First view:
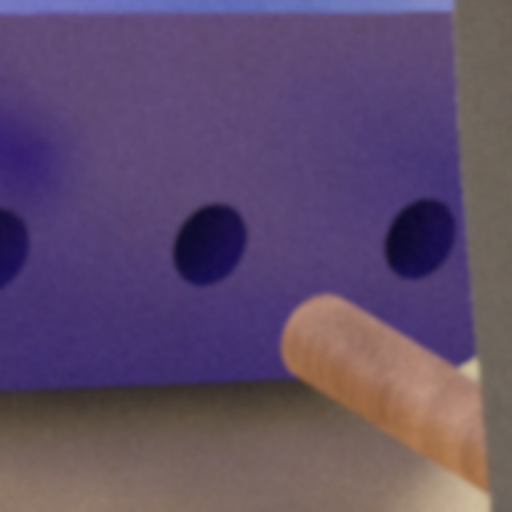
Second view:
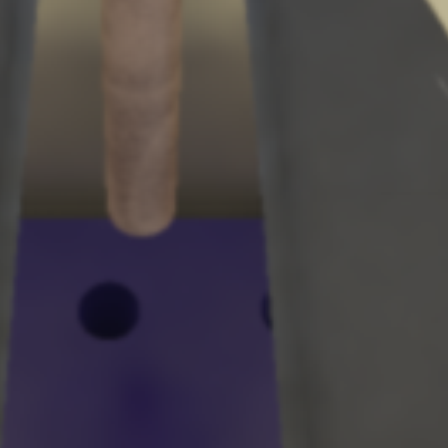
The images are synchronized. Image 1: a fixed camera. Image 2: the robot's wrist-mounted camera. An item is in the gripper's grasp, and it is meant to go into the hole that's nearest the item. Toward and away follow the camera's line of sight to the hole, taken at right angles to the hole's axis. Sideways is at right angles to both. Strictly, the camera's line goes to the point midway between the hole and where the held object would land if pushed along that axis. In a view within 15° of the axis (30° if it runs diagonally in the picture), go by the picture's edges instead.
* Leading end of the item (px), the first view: (319, 337)
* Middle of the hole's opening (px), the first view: (210, 244)
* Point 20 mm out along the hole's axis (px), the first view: (365, 339)
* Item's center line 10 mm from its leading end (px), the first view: (401, 387)
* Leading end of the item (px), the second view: (141, 205)
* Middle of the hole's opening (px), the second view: (108, 310)
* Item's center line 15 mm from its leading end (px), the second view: (141, 104)
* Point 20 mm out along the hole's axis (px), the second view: (104, 200)
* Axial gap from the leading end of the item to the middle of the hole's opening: 19.2 mm
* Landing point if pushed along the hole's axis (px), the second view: (141, 310)
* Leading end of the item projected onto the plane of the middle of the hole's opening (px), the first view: (171, 246)
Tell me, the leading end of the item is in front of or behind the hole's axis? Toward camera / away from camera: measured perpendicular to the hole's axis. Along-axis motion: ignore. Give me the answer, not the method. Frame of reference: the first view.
In front
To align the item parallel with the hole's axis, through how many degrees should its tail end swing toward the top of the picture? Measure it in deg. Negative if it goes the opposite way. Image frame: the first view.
0
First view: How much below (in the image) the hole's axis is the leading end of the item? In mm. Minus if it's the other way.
1.5
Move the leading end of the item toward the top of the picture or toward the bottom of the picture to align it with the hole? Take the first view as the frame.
Up
